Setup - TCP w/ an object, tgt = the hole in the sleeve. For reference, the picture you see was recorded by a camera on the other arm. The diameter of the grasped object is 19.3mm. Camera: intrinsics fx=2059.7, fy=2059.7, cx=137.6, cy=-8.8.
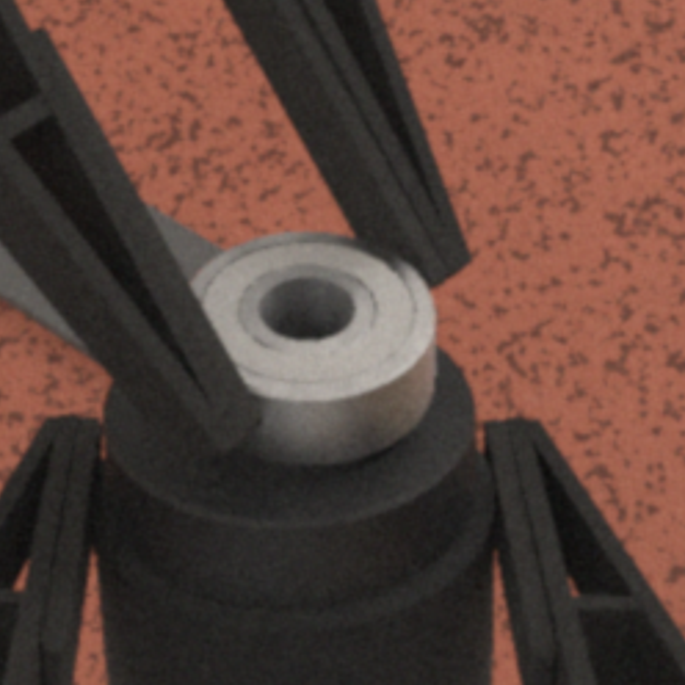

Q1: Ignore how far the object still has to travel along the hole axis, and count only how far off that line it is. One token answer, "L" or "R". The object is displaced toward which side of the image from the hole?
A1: R

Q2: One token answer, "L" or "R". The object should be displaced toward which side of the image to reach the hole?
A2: L

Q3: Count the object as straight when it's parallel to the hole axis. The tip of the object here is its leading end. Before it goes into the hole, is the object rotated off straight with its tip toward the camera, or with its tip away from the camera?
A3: It's rotated with its tip away from the camera.

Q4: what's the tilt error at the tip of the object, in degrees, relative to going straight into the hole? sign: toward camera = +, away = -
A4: -7°

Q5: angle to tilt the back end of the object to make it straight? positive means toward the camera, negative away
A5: -7°
